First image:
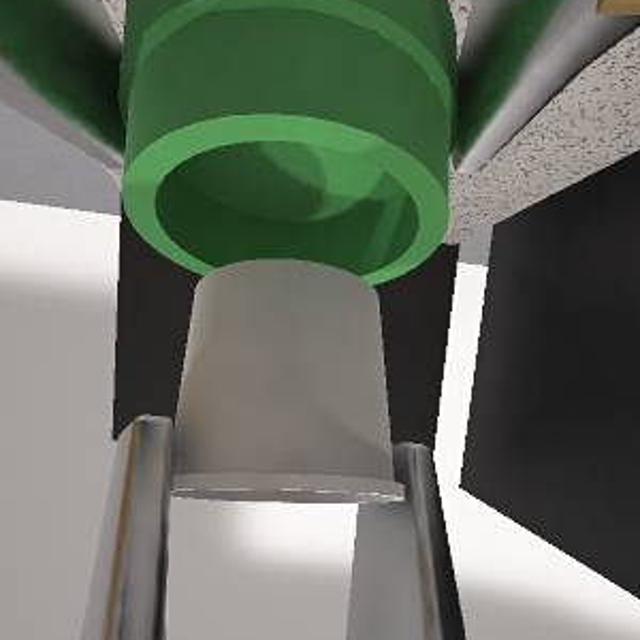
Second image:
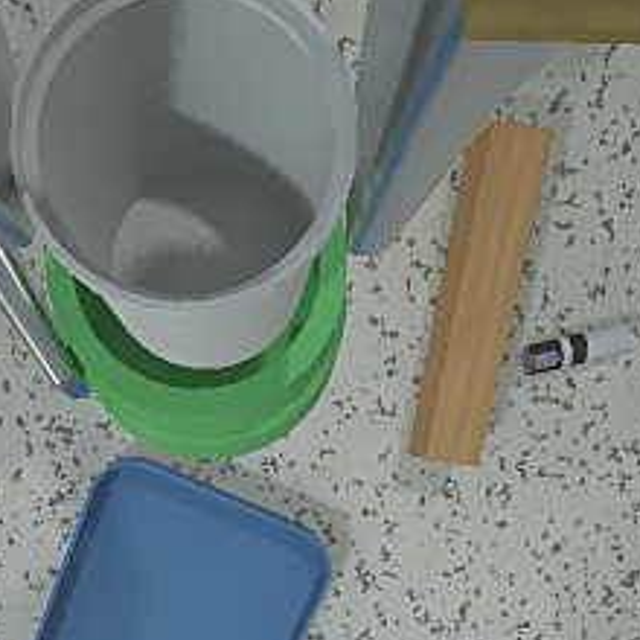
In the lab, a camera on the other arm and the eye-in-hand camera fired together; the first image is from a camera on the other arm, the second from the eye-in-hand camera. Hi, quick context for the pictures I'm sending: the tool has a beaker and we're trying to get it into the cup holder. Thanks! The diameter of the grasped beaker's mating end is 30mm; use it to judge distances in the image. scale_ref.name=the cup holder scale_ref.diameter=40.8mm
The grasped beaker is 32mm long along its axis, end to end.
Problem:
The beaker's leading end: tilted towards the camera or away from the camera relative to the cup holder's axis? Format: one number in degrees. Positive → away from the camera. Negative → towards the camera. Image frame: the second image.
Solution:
0
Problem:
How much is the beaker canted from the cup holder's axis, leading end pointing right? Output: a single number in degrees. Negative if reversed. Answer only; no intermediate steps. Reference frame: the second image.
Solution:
0
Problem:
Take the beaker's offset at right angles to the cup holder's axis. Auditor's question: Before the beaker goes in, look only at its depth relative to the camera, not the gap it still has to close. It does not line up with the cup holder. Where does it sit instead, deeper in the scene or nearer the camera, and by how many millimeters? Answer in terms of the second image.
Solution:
Nearer the camera, 5 mm
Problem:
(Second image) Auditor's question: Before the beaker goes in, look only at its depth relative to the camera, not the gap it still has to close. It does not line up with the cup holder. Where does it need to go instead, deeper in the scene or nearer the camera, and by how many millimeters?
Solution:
Deeper in the scene, 5 mm
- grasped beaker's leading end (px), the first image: (288, 301)
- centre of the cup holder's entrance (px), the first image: (289, 228)
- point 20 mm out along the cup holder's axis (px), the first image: (285, 350)
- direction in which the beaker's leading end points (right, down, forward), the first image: [0.02, -0.99, 0.14]
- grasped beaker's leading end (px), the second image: (205, 268)
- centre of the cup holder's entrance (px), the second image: (196, 263)
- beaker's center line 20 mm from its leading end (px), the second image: (193, 195)
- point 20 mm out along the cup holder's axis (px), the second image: (184, 196)
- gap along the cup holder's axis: 10 mm
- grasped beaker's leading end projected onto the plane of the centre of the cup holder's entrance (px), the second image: (210, 295)
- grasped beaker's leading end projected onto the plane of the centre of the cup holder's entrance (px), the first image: (290, 246)
